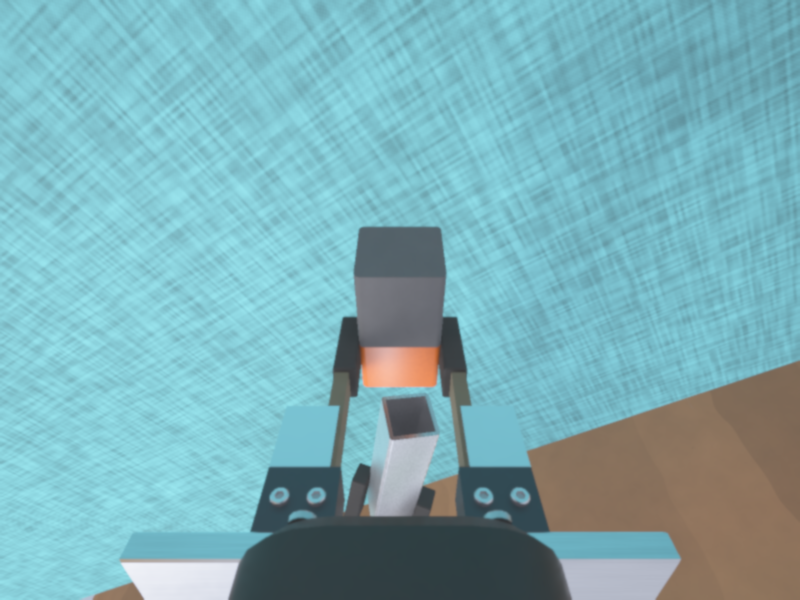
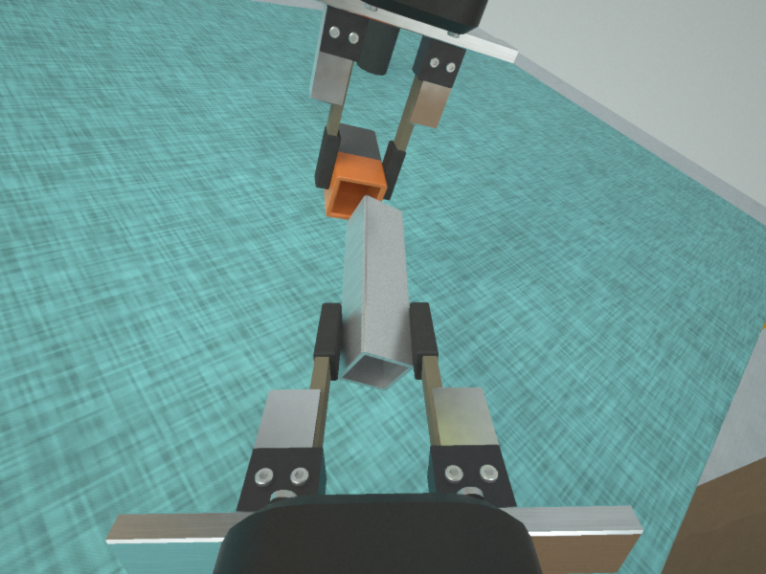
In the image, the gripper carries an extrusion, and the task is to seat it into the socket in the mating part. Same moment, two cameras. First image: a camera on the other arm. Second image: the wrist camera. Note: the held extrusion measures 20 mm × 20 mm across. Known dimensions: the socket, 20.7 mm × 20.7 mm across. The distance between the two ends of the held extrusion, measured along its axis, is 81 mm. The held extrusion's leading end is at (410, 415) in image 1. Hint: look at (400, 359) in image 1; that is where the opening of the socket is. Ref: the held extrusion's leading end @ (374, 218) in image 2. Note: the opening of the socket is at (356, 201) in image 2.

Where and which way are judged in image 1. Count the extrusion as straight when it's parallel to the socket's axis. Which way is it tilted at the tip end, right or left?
right
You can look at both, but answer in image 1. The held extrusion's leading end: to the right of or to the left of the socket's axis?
Right
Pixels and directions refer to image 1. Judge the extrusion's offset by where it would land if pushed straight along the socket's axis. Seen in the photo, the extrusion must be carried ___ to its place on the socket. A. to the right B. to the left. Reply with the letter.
B
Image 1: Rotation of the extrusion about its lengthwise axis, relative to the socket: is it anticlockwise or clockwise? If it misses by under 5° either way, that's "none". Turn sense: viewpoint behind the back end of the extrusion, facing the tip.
Clockwise
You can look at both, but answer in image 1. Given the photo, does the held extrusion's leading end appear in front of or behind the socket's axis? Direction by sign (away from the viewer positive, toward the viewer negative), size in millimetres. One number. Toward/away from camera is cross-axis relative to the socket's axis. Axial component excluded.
-9.5
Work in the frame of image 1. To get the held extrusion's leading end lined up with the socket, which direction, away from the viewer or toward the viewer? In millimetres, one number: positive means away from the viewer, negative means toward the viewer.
+9.5
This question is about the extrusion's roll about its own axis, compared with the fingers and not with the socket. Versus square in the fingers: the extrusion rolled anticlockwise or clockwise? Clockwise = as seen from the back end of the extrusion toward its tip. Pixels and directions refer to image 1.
Clockwise
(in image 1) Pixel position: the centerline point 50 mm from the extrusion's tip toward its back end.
(395, 476)
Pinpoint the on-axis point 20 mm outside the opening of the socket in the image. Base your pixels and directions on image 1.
(400, 391)
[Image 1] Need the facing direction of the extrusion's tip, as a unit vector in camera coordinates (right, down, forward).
[0.12, -0.75, -0.66]
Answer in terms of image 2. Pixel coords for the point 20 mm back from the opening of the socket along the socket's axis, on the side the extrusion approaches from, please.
(359, 228)
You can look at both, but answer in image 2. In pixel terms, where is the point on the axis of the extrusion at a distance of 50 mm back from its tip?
(374, 301)
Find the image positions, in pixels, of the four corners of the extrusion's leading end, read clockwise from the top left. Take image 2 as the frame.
(365, 194), (403, 211), (382, 240), (345, 224)
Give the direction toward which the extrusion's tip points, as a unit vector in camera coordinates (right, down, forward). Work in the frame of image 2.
[-0.02, -0.75, 0.66]
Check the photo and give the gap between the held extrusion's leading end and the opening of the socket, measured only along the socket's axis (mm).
22.5 mm
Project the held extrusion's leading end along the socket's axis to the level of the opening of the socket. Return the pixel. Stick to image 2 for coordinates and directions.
(368, 188)
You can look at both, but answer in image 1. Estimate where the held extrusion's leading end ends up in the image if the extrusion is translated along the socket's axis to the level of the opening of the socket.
(411, 379)
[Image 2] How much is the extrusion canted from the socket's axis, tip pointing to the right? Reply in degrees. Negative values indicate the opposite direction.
+6.3
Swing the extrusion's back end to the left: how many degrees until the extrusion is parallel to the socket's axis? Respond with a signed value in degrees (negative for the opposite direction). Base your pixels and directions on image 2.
-6.3
